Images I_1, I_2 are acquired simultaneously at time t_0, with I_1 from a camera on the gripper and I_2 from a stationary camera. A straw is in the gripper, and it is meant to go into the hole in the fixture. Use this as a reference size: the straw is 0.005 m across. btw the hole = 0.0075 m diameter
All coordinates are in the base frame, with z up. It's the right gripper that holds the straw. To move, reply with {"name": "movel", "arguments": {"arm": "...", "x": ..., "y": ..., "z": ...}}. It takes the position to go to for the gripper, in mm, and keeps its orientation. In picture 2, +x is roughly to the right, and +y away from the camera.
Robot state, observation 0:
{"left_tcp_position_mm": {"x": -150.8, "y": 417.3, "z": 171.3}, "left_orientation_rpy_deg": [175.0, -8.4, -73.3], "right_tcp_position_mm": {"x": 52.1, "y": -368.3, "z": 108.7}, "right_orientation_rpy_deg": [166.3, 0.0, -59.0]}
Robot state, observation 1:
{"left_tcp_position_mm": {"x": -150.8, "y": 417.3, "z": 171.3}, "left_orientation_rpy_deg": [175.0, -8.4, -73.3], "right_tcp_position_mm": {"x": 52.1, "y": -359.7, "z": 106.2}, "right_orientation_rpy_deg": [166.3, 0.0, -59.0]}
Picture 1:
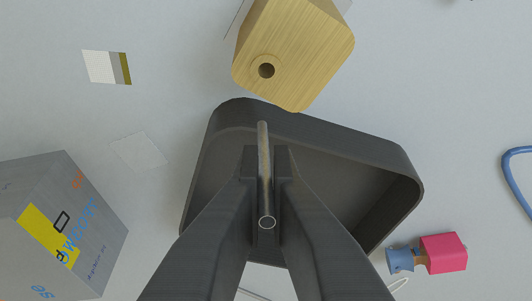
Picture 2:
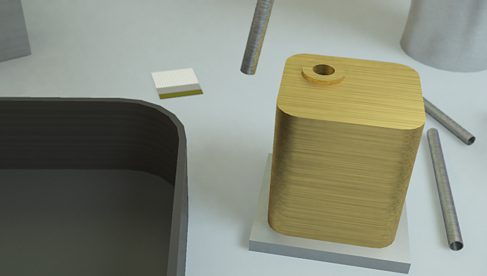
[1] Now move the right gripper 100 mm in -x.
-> {"name": "movel", "arguments": {"arm": "right", "x": -47.9, "y": -359.7, "z": 106.2}}
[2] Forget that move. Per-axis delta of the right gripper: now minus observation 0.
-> {"x": 0.0, "y": 8.6, "z": -2.5}
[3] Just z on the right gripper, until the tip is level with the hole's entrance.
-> {"name": "movel", "arguments": {"arm": "right", "x": 52.1, "y": -359.7, "z": 103.2}}
